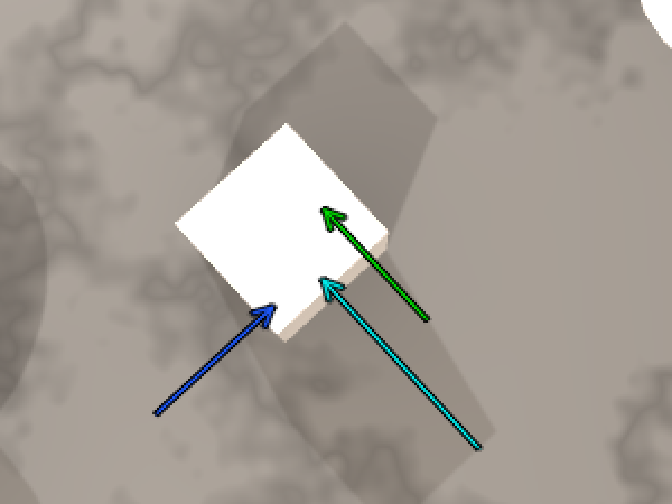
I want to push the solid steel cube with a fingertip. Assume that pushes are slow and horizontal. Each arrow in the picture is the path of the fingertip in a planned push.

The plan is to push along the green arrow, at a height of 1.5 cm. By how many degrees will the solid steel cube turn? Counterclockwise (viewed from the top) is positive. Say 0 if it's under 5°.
27
